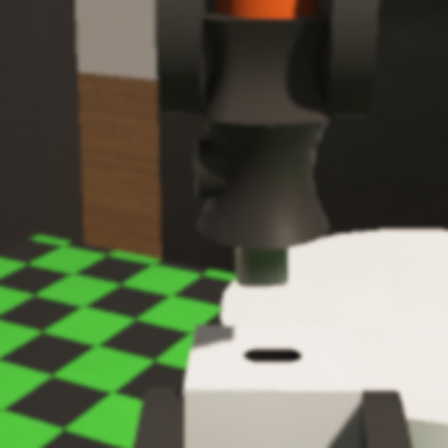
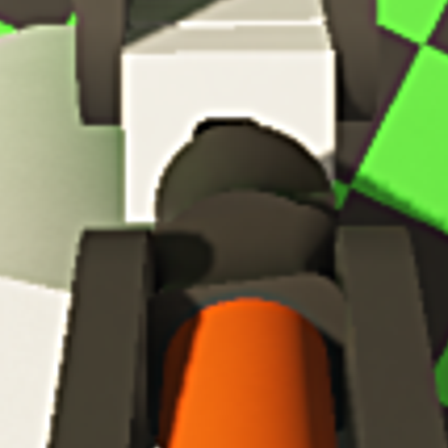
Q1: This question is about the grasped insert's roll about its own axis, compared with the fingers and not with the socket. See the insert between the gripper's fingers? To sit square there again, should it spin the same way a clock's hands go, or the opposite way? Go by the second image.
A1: It should spin the same way as a clock's hands, by 7°.

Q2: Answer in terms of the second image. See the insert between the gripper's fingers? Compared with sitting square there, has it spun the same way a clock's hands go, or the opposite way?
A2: It has spun the opposite way to a clock's hands, by 7°.

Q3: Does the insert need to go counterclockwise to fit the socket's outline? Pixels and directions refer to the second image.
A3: No

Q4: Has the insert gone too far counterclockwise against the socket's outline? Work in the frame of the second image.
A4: Yes

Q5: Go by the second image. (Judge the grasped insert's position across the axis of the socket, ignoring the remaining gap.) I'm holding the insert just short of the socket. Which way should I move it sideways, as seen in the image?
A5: Left.

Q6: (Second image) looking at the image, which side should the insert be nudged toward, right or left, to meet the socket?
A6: left

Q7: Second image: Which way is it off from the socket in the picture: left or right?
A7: Right
